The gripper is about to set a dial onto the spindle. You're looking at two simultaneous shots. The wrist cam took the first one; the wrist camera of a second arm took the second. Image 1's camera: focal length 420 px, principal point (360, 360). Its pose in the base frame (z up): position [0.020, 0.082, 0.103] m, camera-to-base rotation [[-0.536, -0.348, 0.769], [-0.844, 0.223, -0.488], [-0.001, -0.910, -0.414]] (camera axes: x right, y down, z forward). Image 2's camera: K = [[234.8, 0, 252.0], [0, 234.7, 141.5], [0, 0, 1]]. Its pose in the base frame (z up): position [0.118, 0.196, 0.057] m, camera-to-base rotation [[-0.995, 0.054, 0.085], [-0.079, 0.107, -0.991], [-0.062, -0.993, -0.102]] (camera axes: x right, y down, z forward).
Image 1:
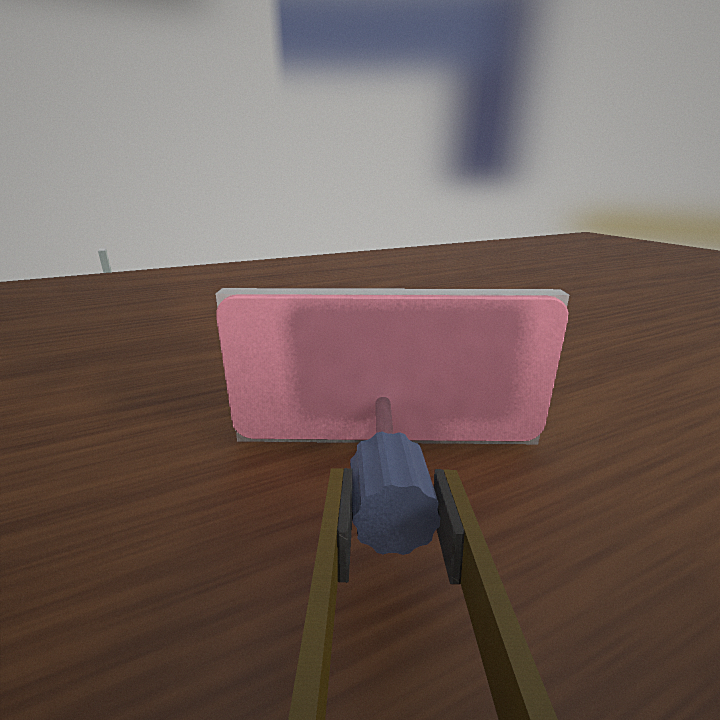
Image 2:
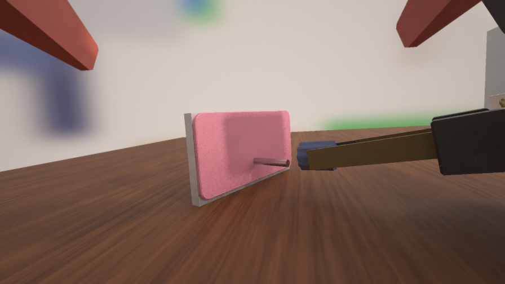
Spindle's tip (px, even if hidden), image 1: (386, 454)
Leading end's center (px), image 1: (387, 463)
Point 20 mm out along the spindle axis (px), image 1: (389, 499)
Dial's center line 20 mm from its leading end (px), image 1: (396, 512)
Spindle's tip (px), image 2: (287, 163)
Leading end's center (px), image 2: (302, 155)
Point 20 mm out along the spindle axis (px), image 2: (312, 165)
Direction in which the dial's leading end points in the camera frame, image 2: [-0.82, 0.05, 0.57]
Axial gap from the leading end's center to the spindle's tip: 12.7 mm
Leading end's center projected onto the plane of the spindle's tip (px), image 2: (287, 154)
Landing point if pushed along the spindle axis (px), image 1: (385, 436)

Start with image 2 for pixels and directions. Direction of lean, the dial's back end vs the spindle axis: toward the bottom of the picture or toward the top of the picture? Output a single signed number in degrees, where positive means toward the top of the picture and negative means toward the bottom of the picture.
4

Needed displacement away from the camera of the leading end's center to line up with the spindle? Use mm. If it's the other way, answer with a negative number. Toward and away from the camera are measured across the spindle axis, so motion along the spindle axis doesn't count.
1.7

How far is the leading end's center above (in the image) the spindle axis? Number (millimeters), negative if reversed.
6.4

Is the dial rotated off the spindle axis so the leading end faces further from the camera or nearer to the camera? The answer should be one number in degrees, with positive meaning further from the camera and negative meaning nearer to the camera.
-3

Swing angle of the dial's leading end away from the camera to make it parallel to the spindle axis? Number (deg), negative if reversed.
3
